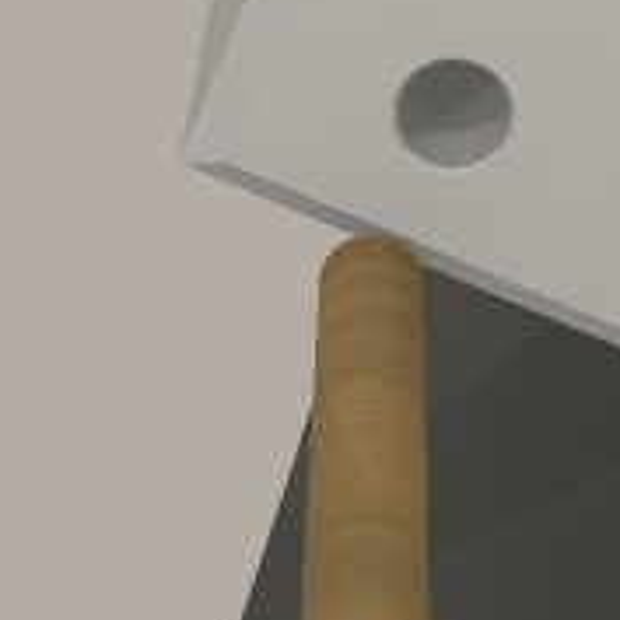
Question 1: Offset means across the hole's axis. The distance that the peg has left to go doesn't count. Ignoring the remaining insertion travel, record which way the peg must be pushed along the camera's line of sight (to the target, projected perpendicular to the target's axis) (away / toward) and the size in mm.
Toward, 8.5 mm

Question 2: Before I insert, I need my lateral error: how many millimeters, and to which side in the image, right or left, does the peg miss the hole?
3.4 mm, left

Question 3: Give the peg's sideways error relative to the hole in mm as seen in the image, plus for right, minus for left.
-3.4 mm

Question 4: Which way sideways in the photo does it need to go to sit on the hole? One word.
right
